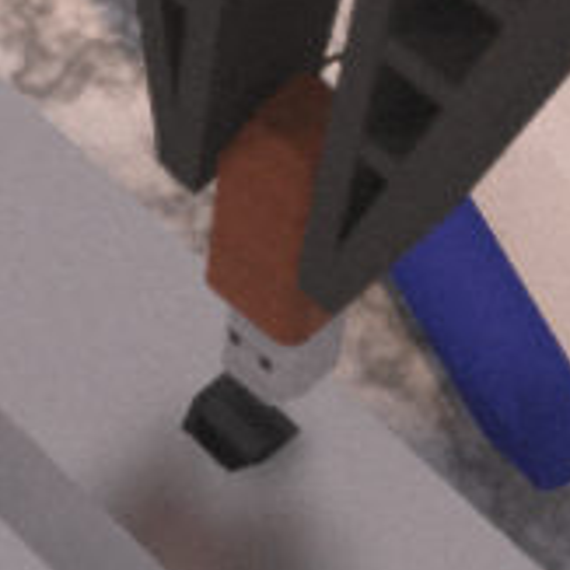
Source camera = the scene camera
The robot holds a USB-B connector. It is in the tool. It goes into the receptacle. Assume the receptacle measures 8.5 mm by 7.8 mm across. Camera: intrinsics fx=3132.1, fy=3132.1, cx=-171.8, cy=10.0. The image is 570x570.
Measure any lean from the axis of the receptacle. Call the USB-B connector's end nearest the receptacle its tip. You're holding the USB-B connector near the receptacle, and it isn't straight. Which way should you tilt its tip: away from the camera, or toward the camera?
away
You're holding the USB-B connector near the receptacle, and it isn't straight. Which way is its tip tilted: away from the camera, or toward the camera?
toward
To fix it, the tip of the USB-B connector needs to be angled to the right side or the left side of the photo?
It needs to be angled to the left side.
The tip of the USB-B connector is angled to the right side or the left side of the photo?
It is angled to the right side.
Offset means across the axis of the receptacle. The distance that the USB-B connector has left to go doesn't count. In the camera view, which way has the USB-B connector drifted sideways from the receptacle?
To the right
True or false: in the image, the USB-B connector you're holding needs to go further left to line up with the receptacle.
True
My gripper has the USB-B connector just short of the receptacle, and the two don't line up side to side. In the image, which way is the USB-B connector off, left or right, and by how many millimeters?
Right, 1.8 mm
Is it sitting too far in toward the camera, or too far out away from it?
Too far out away from it
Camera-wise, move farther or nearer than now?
Nearer
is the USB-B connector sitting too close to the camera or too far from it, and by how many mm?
too far from the camera, 3.1 mm
